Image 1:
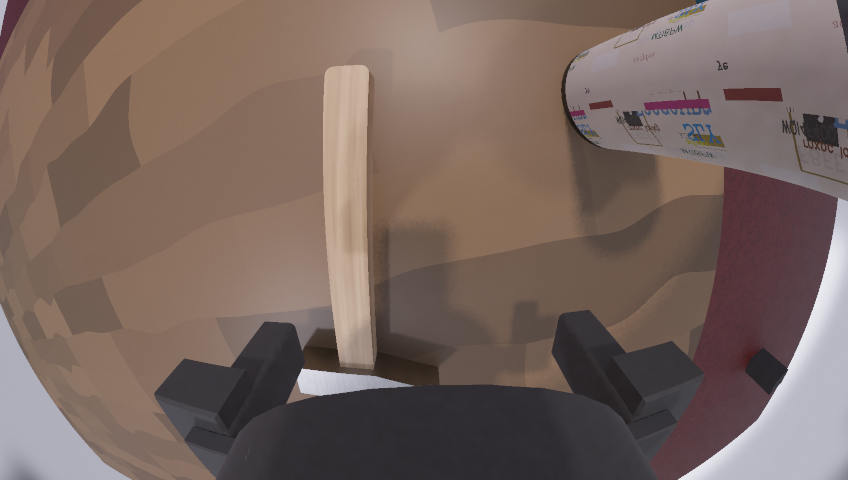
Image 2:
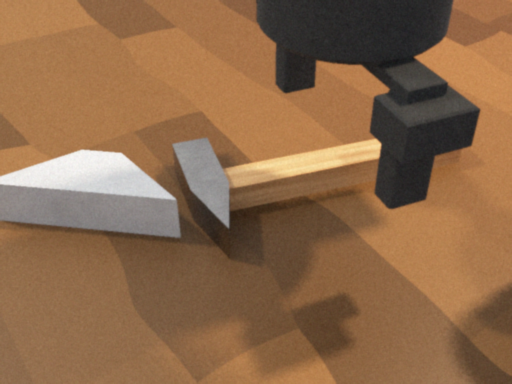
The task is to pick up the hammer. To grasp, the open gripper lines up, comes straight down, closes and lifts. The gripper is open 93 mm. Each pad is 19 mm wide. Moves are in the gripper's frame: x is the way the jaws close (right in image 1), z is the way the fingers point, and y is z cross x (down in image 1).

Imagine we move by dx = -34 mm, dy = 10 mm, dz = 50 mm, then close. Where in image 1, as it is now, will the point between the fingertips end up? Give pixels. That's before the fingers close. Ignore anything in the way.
(358, 301)

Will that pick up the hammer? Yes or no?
Yes

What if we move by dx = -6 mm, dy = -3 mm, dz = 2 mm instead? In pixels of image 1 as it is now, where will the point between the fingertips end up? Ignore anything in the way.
(409, 337)
